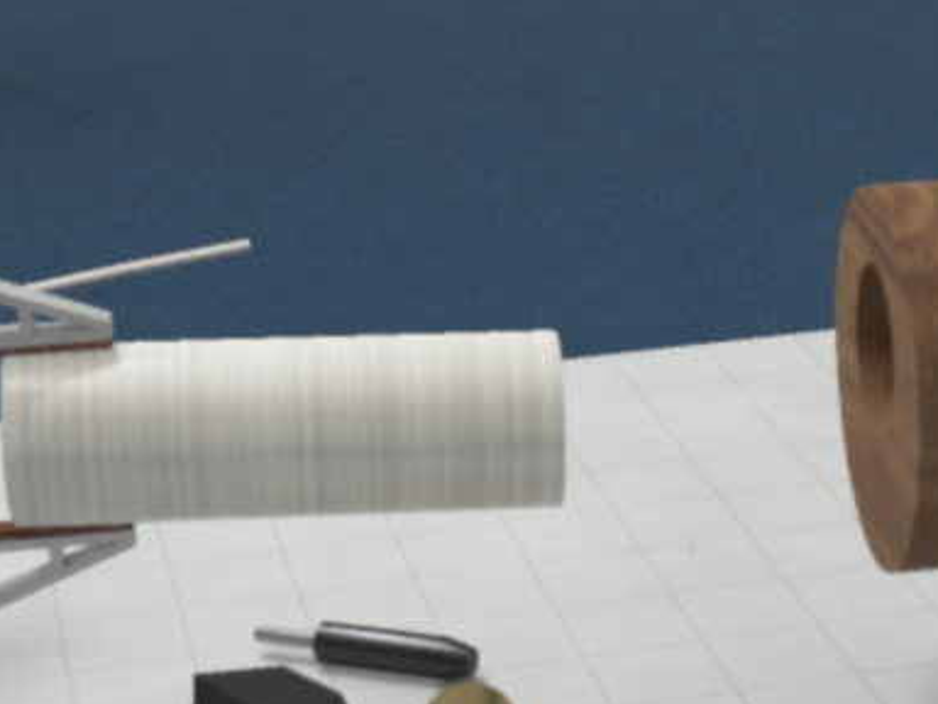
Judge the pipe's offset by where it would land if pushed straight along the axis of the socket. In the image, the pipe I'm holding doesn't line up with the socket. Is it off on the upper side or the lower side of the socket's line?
lower

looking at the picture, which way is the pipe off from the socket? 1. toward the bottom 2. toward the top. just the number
1

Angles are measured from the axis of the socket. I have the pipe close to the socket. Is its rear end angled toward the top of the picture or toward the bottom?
Top

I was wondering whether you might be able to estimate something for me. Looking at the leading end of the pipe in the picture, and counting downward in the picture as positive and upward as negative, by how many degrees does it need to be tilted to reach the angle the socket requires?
-2.6°
